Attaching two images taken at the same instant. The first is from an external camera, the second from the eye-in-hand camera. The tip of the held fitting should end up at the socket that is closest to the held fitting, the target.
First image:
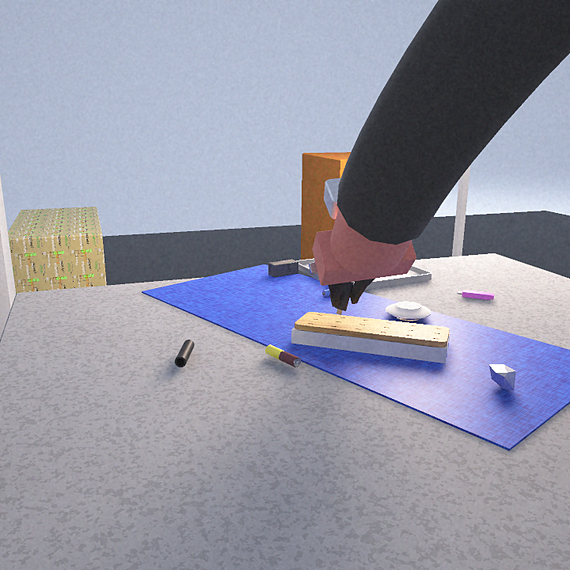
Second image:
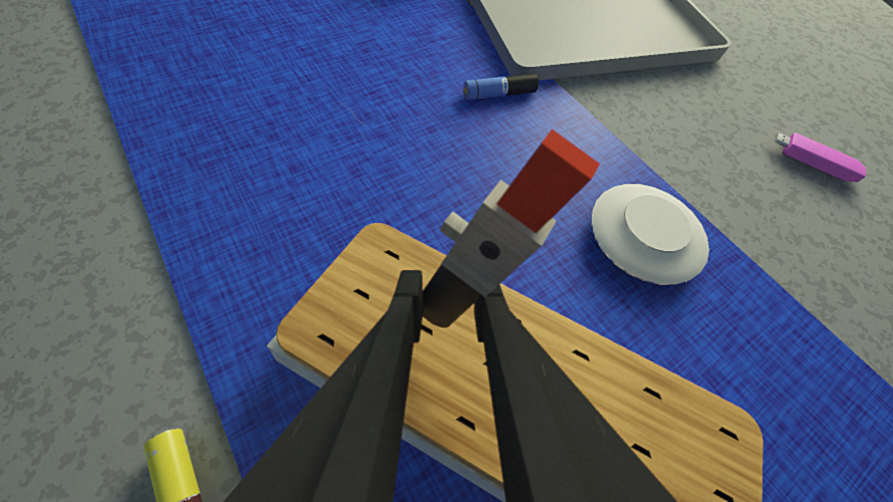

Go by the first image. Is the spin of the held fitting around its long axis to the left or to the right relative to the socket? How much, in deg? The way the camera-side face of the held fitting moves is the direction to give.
4 deg left

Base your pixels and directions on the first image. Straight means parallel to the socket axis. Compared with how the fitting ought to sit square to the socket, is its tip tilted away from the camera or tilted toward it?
Away from the camera

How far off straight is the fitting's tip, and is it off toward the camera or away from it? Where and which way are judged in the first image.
3°, away from the camera

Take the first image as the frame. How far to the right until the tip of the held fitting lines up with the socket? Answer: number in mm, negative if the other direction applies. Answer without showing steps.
-0.1

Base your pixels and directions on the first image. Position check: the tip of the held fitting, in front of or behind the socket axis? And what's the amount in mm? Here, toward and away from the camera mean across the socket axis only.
0.1 mm in front

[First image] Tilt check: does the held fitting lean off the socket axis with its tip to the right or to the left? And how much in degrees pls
11 deg left

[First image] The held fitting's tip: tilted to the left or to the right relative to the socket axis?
left

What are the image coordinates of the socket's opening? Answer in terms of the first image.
(338, 321)

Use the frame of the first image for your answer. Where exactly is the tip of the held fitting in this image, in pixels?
(338, 314)

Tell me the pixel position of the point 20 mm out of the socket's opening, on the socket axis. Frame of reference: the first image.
(339, 304)

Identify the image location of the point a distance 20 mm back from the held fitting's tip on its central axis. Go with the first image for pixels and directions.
(343, 297)

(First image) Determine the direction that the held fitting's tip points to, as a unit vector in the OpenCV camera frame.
[-0.22, 0.94, 0.27]

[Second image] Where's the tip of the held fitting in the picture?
(427, 318)

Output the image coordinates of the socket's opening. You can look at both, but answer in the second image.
(425, 328)

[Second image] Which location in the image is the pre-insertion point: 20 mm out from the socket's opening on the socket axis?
(430, 303)

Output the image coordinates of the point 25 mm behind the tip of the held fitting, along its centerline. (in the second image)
(451, 292)

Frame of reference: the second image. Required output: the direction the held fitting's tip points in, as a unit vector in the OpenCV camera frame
[-0.30, 0.45, 0.84]

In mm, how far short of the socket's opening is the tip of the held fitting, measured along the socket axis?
8.9 mm

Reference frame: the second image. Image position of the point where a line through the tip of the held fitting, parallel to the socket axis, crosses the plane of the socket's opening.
(425, 329)

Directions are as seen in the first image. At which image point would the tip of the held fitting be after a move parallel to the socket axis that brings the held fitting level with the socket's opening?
(338, 321)

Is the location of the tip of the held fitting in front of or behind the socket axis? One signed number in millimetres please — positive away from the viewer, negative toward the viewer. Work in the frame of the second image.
-0.1
